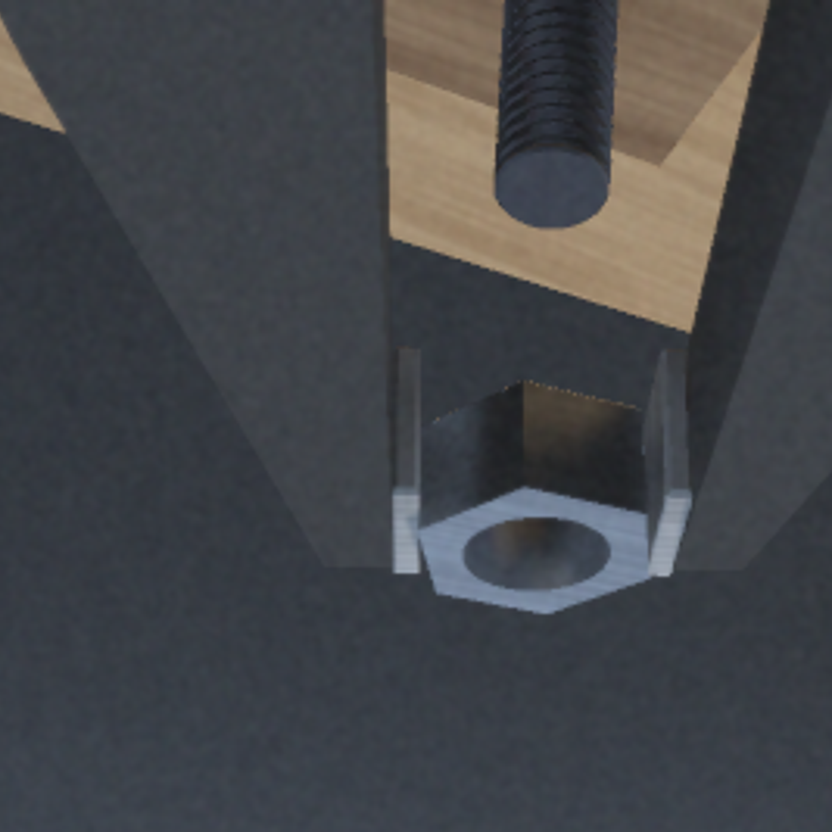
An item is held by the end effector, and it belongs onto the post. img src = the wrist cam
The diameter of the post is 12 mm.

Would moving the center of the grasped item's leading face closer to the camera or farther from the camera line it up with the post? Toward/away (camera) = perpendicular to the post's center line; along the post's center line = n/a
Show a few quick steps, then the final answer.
Leading end at x=535, y=452, post at x=551, y=191
Gap along the axis ≈ 34.8 mm
Pushed straight on, it lands at x=551, y=129
Its miss has a component of 61.6 px closer to the camera
Scale that way ≈ 7.57 px/mm
Offset = 61.6 / 7.57 = 8.1 mm
Answer: Farther
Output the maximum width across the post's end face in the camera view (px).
116 px
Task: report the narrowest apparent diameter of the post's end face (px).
82 px
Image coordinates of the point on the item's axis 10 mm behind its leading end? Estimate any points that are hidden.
x=536, y=553
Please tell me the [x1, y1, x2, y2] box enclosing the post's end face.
[493, 148, 609, 231]
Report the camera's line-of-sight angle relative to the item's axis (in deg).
58°
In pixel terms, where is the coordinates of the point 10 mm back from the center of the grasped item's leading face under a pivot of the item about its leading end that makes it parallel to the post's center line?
x=529, y=553
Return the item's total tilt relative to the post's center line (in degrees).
3°
